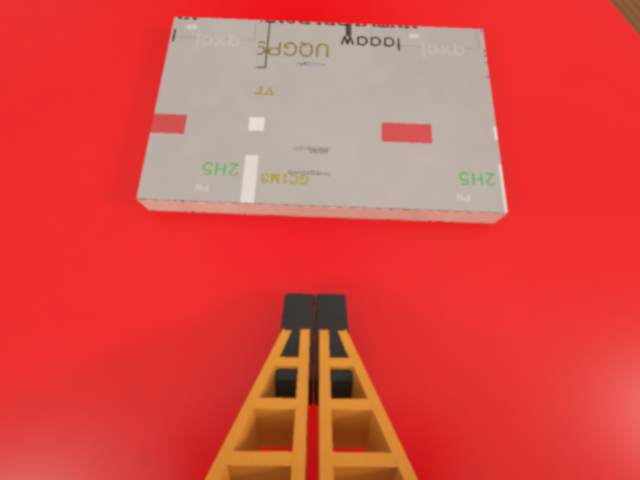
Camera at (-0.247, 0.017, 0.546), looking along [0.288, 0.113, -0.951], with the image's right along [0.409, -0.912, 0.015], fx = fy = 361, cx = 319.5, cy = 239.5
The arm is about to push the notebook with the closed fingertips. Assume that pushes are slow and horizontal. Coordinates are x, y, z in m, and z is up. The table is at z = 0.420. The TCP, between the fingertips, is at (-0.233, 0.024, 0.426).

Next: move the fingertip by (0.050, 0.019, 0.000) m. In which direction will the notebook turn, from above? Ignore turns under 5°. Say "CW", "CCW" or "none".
none

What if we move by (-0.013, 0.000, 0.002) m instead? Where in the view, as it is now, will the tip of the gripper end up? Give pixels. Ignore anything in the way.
(297, 344)

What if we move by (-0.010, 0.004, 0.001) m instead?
(290, 328)

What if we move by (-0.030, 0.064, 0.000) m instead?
(97, 308)
